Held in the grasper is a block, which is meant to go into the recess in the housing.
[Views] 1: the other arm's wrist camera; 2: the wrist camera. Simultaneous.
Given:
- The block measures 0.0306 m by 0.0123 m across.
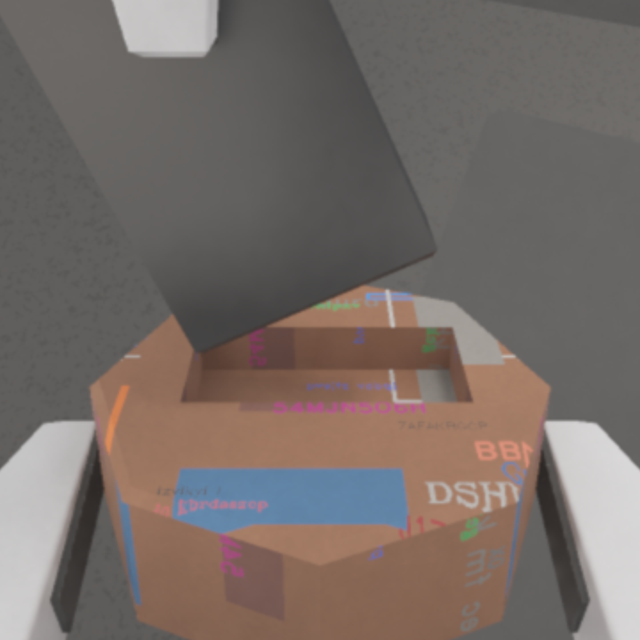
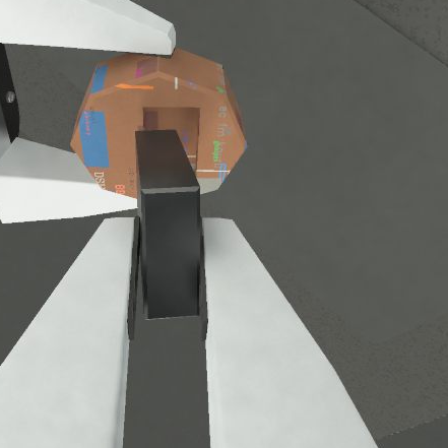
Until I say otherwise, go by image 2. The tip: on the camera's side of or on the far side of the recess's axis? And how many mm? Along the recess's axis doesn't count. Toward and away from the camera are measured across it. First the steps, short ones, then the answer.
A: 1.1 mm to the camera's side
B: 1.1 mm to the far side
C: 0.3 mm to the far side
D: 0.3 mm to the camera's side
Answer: Image 2: tip at (156, 177), recess at (171, 150)
Image 1: tip at (317, 287), recess at (326, 361)
Let g be the gap along the axis, d the offset away from image 2's camera, and s the offset to the right in image 2
s ≈ -4.6 mm
In image 2 it looks 8.4 mm out along the axis: 0.67 g + 0.74 d + 0.02 s = 8.4
In image 1 it looks -1.1 mm across the axis (right is positive): 1.0 d + 0.01 s = -1.1
Solving: g = 13.8 mm, d = -1.1 mm
Final answer: A
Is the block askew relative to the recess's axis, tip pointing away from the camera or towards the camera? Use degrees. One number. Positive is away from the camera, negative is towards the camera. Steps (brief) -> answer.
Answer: If it were straight, the block would be seen about 46° from end-on
It's seen about 21° from end-on
Its rear end leans 46 - 21 = 25° towards the camera, so its tip points away from the camera
Final answer: 25
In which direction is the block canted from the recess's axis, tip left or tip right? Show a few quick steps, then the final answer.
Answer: Tip at (156, 177)
30 mm back along its center line: (164, 218)
If it were straight, that would be at (153, 259)
The difference has a component of 10.5 px right
At about 3.91 px/mm, that's 10.5 / 3.91 = 2.7 mm
Its rear end leans asin(2.7 / 30) = 5° that way, so its tip points left
Final answer: Left
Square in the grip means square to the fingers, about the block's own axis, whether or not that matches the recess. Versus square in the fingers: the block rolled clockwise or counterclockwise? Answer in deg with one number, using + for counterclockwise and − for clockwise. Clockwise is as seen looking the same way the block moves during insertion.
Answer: 1
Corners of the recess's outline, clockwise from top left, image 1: (199, 327), (452, 327), (473, 402), (180, 402)
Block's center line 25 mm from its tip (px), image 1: (222, 100)
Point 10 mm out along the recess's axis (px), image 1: (326, 296)
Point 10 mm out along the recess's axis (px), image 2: (171, 171)
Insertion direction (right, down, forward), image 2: [0.00, -0.61, 0.79]
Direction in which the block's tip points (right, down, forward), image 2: [-0.10, -0.21, 0.97]
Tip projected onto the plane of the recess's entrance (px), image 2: (157, 147)
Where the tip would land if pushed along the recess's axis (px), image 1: (317, 381)
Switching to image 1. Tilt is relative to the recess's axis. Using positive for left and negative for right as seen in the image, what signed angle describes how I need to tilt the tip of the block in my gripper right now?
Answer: 25°
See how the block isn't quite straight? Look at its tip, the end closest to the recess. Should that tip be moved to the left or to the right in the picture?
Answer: Left
